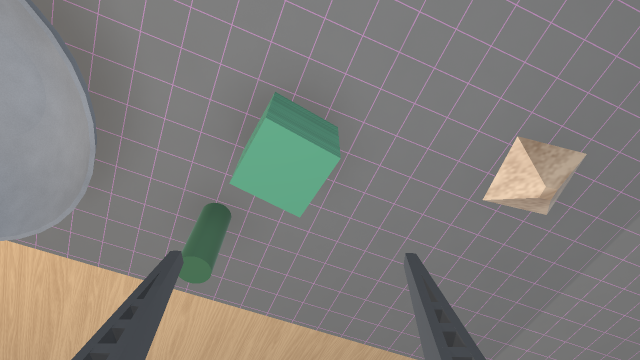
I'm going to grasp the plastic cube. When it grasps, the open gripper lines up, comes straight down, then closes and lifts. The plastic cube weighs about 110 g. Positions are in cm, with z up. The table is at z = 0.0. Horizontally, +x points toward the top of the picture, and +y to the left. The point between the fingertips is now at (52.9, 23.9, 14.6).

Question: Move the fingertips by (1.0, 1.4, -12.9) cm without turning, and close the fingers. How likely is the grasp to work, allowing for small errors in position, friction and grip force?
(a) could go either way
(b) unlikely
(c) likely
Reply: b

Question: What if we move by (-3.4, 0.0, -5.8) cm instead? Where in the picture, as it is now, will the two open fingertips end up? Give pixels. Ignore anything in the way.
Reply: (226, 234) and (378, 235)

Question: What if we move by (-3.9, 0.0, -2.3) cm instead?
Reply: (212, 287) and (386, 289)
